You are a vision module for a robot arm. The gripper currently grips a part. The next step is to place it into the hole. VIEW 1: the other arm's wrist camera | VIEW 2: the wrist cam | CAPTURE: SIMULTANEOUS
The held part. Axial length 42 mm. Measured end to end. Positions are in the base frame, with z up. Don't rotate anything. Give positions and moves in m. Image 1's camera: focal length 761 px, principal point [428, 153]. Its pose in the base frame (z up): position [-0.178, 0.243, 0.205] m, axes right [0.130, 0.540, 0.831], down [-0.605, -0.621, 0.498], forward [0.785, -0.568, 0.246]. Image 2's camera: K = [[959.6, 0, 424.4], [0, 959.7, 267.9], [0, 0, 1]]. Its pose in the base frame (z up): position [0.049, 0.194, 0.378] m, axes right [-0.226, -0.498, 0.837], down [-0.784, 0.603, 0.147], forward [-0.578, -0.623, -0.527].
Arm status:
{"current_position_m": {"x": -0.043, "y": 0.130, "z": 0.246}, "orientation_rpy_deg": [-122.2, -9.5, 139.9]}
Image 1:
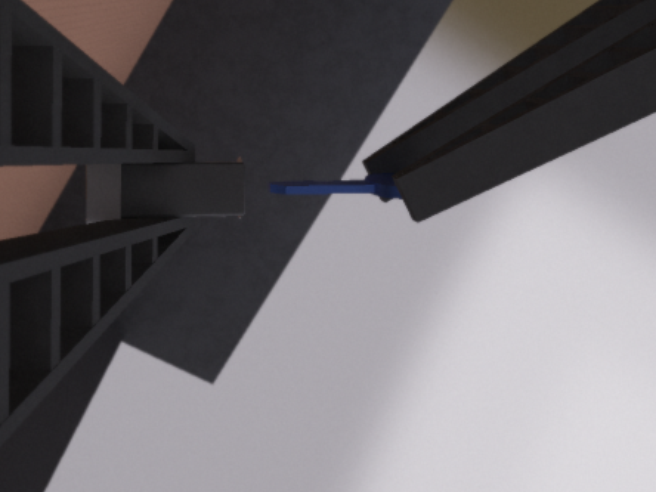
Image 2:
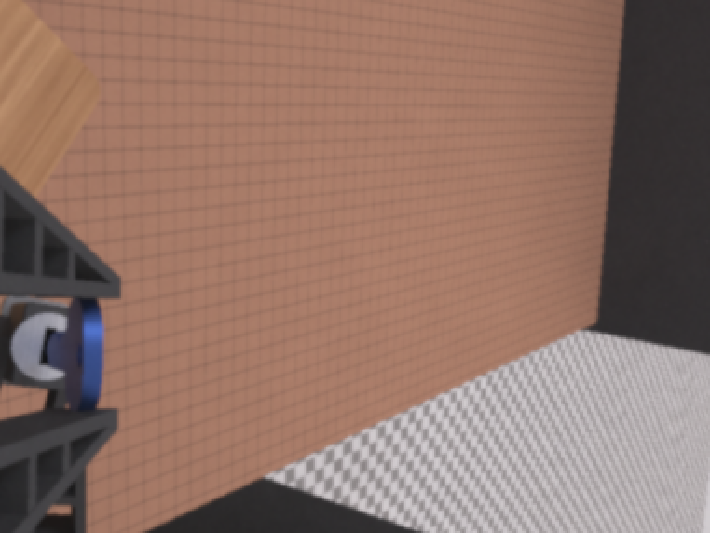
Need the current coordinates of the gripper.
{"x": -0.043, "y": 0.130, "z": 0.246}
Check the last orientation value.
[-122.2, -9.5, 139.9]
